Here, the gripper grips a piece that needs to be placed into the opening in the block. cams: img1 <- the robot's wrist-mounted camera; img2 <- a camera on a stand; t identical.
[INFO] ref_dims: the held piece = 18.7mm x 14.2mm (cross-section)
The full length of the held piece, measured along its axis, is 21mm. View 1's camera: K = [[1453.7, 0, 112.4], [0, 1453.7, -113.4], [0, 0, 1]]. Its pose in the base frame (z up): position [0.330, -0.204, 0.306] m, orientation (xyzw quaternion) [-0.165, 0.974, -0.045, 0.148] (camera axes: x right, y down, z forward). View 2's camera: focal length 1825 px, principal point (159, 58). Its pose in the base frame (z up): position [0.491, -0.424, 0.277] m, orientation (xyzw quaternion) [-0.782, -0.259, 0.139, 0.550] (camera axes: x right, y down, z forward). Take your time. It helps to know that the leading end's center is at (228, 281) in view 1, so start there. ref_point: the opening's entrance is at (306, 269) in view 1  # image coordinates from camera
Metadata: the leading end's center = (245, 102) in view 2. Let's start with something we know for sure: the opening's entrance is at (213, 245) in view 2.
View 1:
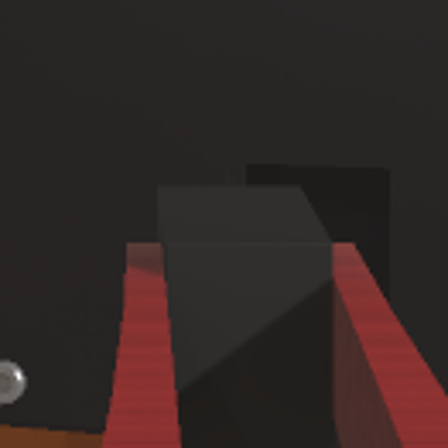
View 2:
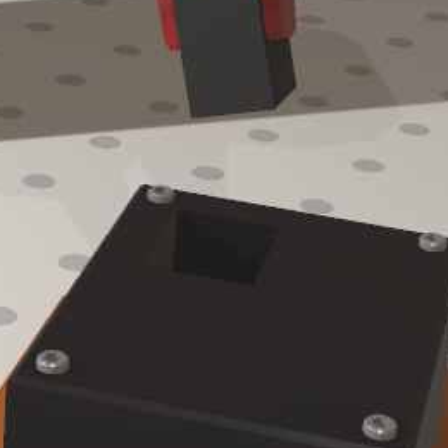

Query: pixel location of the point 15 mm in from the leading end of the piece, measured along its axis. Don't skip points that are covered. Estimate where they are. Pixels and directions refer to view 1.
(241, 330)
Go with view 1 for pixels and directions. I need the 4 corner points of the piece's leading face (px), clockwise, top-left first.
(156, 186), (300, 186), (299, 374), (156, 374)
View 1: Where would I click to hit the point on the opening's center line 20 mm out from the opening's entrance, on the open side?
(278, 291)
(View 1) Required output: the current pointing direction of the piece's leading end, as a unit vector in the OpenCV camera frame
[0.00, -0.02, 1.00]
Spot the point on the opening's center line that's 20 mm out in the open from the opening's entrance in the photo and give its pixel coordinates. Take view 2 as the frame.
(222, 141)
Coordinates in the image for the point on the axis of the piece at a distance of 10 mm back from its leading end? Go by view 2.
(236, 44)
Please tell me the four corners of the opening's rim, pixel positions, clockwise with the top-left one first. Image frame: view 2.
(177, 208), (280, 227), (253, 285), (142, 265)
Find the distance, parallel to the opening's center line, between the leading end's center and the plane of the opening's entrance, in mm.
28 mm
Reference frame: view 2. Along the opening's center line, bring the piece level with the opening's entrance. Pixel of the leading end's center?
(231, 253)
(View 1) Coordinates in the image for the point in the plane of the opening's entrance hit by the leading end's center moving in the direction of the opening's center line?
(276, 251)
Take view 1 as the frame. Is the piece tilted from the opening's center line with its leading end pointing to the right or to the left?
left
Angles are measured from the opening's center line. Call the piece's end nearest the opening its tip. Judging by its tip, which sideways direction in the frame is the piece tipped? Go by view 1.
Left
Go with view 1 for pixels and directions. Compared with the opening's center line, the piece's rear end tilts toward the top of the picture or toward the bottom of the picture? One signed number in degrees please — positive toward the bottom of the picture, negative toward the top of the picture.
9
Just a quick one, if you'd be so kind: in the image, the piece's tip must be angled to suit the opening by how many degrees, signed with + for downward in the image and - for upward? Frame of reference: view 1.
+9°
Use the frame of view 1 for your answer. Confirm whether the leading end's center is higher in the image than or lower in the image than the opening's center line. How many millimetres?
2 mm higher
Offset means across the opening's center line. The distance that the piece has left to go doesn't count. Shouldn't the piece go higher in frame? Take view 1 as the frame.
No
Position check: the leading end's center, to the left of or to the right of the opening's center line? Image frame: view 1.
left
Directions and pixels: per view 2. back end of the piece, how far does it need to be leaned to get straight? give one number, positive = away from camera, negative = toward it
-12°
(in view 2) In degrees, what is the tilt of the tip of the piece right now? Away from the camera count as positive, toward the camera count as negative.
-12°
